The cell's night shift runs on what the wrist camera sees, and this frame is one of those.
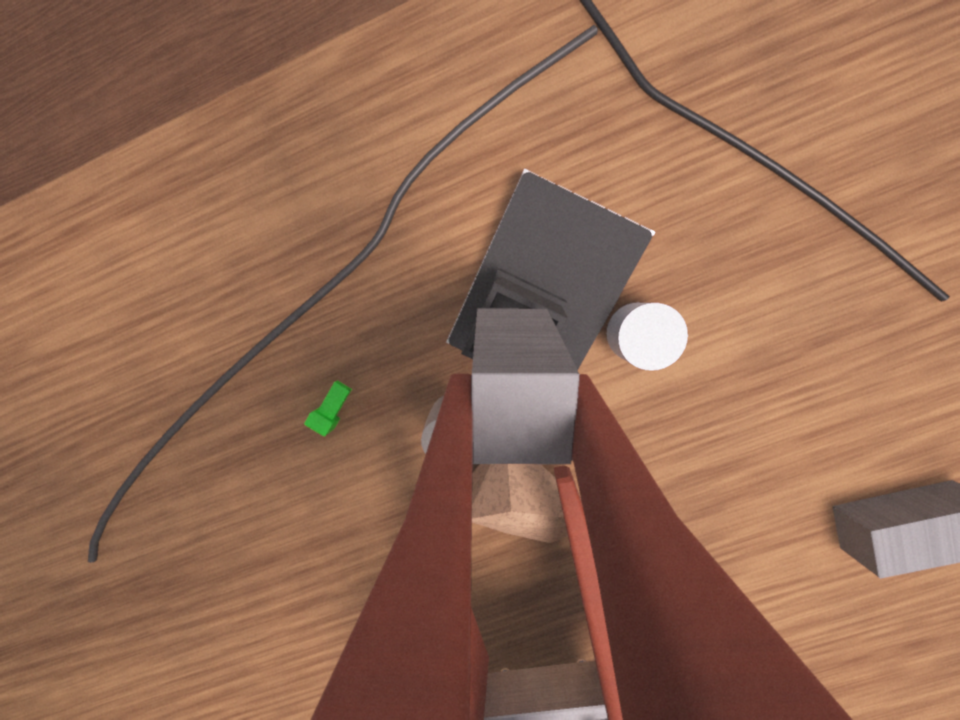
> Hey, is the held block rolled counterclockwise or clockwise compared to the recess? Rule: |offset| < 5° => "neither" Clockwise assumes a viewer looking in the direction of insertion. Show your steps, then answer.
Across its tip, its midline runs from (477, 341) to (544, 341)
Matched to the recess, that would run from (480, 327) to (541, 354)
So it's rolled about 25° counterclockwise
Answer: Counterclockwise
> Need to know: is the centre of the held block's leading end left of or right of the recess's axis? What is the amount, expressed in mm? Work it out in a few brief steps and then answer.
Tip at (511, 341), recess at (512, 336)
Gap along the axis ≈ 9.0 mm
Pushed straight in, it lands at (512, 336)
Its miss has a component of 0.7 px left
Scale that way ≈ 2.69 px/mm
Offset = 0.7 / 2.69 = 0.3 mm
Answer: Left, 0.3 mm
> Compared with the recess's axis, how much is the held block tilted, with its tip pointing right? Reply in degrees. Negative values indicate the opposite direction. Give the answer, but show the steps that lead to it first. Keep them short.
Tip at (511, 341)
50 mm back along its center line: (521, 407)
If it were straight, that would be at (502, 385)
The difference has a component of 19.5 px right
At about 4.11 px/mm, that's 19.5 / 4.11 = 4.7 mm
Its back end leans asin(4.7 / 50) = 5° that way, so its tip points left
Answer: -5
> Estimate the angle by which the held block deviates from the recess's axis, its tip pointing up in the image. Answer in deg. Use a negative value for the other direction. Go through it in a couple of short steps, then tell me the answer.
Tip at (511, 341)
50 mm back along its center line: (521, 407)
If it were straight, that would be at (502, 385)
The difference has a component of 21.2 px down in the image
At about 3.87 px/mm, that's 21.2 / 3.87 = 5.5 mm
Its back end leans asin(5.5 / 50) = 6° that way, so its tip points up in the image
Answer: 6
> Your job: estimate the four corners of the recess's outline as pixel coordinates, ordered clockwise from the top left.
(497, 291), (558, 321), (528, 379), (469, 351)
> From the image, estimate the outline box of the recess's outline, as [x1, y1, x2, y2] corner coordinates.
[469, 291, 558, 379]
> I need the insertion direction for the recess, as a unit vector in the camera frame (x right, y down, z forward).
[0.11, -0.26, 0.96]
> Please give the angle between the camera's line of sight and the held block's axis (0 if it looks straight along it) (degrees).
19°
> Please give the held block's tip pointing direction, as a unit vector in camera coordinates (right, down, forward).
[0.02, -0.36, 0.93]
